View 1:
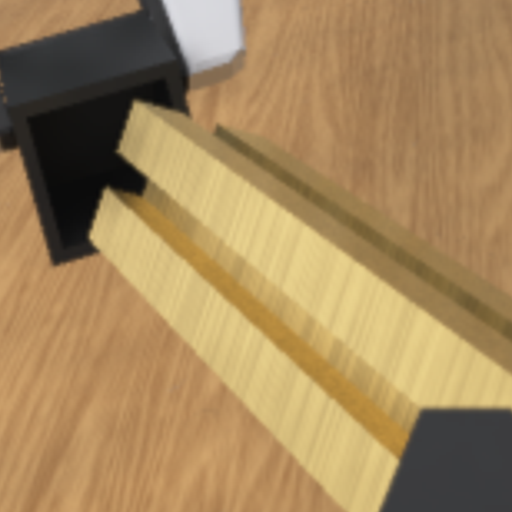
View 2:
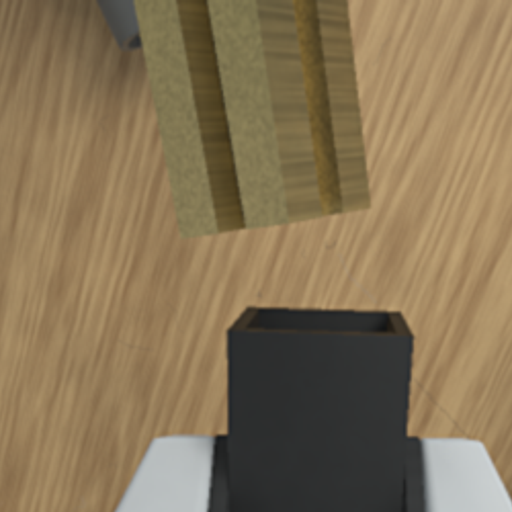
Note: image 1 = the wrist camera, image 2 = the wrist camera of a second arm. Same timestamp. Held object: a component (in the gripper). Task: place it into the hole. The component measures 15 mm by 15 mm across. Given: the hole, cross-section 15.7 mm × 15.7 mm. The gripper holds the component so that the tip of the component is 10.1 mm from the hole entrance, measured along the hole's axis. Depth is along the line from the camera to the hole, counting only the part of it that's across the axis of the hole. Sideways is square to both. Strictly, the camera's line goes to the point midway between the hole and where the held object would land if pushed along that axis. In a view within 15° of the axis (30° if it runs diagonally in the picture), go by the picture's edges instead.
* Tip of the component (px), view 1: (177, 187)
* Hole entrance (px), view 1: (114, 163)
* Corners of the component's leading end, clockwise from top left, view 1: (135, 100), (263, 136), (218, 271), (89, 238)
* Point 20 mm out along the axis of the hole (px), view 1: (141, 229)
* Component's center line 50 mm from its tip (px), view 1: (398, 368)
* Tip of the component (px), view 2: (277, 223)
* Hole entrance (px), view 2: (322, 319)
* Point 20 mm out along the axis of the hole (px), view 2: (328, 124)
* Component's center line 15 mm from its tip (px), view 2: (253, 70)
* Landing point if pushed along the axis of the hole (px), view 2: (276, 317)
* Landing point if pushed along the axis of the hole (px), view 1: (161, 156)
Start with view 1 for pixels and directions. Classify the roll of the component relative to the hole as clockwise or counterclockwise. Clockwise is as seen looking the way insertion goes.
Clockwise
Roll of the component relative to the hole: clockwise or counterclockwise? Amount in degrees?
Clockwise, 34°
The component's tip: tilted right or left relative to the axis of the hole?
Left
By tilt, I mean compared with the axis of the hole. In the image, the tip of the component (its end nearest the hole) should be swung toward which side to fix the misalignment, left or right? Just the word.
right
